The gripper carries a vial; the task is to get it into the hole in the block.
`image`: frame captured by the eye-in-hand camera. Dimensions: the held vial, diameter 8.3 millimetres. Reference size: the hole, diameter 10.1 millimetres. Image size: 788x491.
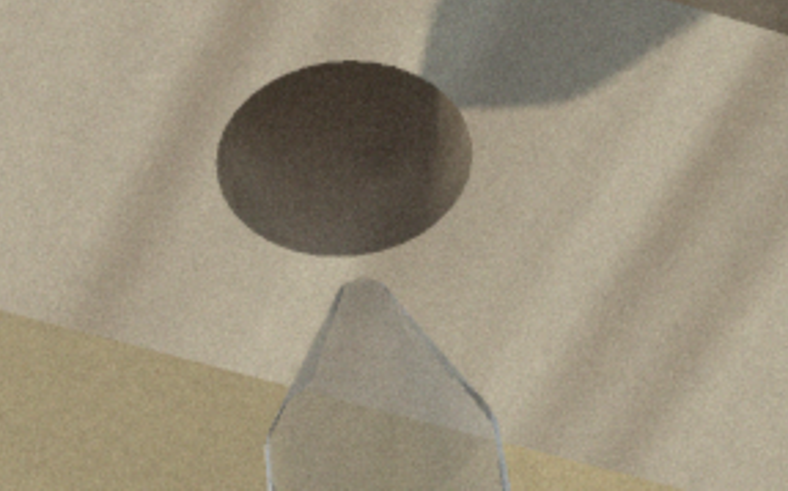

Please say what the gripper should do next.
It's lined up and straight, so push it straight in.
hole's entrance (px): x=344, y=161
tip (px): x=363, y=299
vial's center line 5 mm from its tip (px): x=376, y=398
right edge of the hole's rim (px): x=471, y=145
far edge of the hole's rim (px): x=356, y=255
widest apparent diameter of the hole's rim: 256 px
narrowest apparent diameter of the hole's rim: 194 px
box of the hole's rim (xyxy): [216, 60, 472, 256]
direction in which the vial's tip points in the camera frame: [0.00, -0.52, 0.85]
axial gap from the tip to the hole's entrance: 8 mm
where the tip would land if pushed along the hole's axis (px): x=344, y=158
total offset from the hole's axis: 0 mm
